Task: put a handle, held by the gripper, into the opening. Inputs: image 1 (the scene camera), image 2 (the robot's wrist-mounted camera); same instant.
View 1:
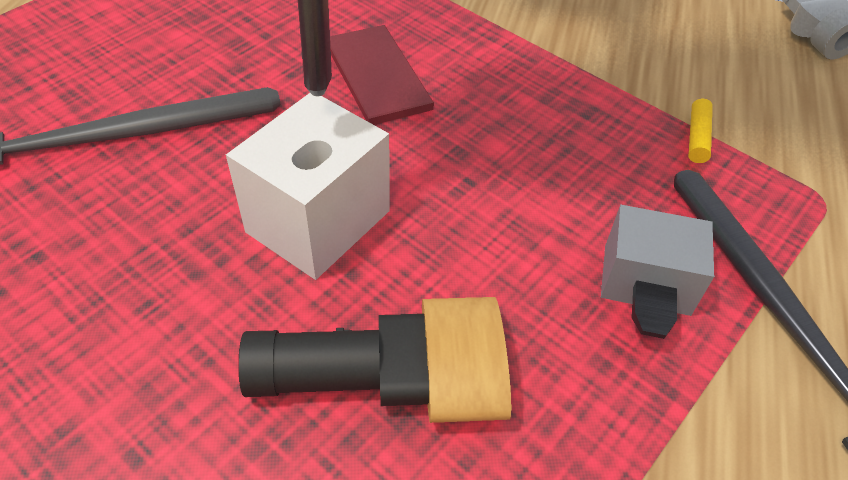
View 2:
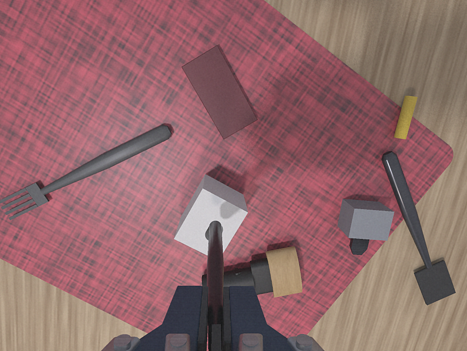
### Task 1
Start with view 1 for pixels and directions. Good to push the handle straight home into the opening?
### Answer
No. Tilt the handle's rear end 4.1° to the near side, pivoting on its leading end. Twist it 27.9° clockwise, as seen from its rear end. Shift the handle 5 mm left and 11 mm to the near side. Then slide it straight in.

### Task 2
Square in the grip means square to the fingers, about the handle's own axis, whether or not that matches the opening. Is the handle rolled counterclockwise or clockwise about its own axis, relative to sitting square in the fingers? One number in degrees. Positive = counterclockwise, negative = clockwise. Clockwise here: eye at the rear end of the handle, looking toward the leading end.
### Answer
0.0

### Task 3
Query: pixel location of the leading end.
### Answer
(318, 89)

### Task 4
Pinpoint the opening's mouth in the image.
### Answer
(312, 154)

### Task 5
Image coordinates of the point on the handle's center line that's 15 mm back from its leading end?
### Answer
(316, 52)

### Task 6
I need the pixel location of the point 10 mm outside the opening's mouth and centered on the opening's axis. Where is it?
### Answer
(309, 134)

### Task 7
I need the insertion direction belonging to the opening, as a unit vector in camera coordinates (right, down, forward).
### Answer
[-0.03, 0.63, 0.78]

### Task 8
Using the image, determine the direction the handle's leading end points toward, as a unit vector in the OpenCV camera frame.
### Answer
[-0.05, 0.68, 0.73]

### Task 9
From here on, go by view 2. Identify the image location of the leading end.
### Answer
(215, 227)

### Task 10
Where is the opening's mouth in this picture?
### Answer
(214, 232)

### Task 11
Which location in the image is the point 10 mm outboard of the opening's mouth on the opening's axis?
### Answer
(213, 238)

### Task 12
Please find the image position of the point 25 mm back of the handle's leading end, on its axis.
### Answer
(215, 241)

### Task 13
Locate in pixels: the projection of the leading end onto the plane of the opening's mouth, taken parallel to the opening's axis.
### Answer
(215, 216)

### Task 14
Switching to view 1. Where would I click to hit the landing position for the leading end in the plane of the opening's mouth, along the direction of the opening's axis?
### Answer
(323, 132)
